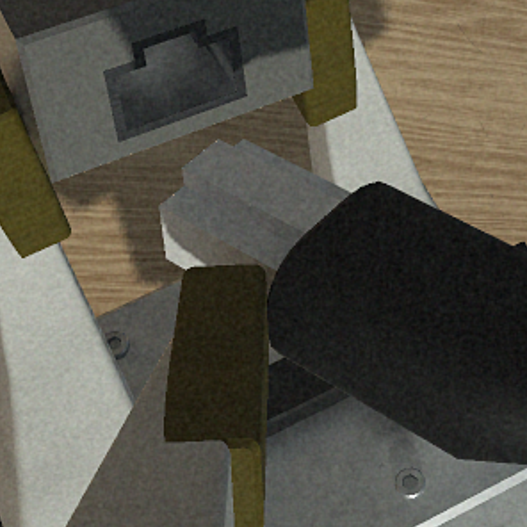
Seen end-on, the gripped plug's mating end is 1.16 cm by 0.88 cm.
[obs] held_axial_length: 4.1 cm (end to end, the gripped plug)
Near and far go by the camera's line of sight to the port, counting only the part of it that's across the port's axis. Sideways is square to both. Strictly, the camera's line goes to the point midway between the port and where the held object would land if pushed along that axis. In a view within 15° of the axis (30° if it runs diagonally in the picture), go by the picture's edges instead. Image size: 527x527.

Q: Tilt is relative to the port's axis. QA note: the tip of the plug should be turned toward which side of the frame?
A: Right
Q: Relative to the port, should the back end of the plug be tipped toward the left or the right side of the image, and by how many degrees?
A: Toward the left side, 24.9 degrees
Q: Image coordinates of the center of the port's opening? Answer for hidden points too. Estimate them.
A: [177, 84]
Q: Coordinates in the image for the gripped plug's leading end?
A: [203, 196]
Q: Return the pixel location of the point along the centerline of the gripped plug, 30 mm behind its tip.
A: [468, 339]
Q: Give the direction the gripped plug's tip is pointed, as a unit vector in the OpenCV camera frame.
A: [-0.80, -0.34, 0.50]
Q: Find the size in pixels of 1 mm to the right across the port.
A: 9.8
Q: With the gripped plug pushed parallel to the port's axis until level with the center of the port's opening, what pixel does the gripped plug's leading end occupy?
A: [144, 99]
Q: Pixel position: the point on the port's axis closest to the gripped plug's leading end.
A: [238, 179]
